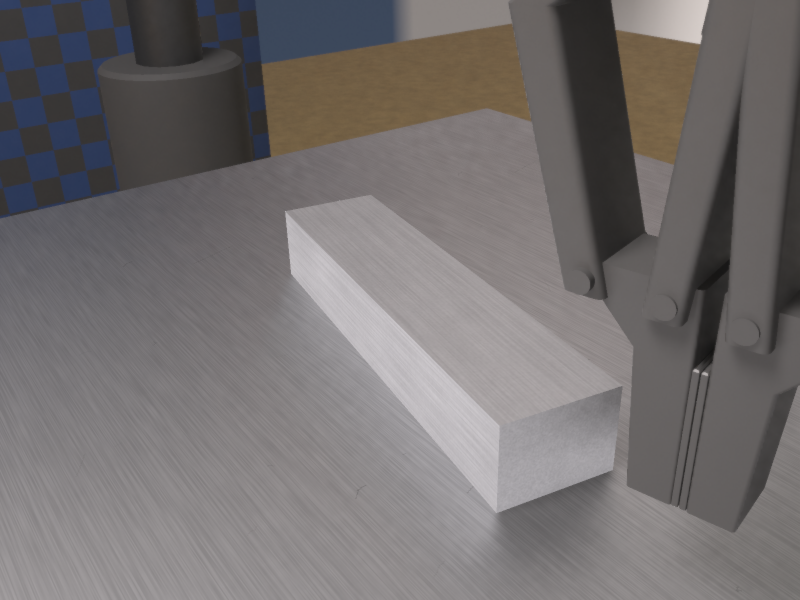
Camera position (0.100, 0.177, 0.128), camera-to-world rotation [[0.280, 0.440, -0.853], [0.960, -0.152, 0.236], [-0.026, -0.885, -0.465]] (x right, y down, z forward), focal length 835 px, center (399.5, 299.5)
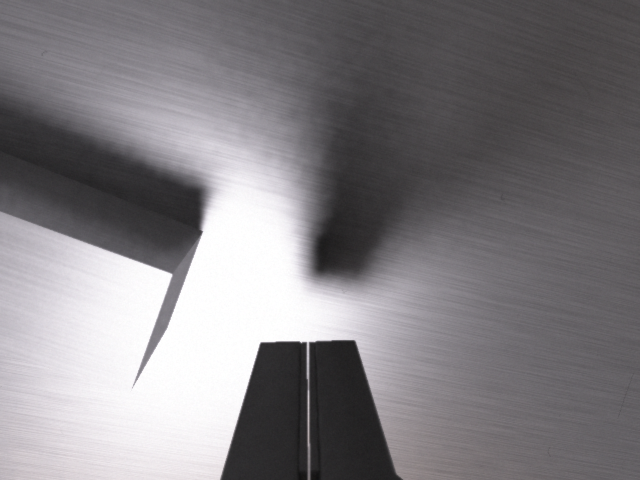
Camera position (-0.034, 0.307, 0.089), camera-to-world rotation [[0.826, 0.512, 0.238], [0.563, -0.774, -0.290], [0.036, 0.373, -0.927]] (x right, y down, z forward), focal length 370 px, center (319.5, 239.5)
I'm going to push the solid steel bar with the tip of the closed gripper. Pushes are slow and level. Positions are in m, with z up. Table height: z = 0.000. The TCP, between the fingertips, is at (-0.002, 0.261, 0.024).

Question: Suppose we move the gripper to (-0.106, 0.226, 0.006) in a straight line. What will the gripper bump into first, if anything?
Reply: The solid steel bar
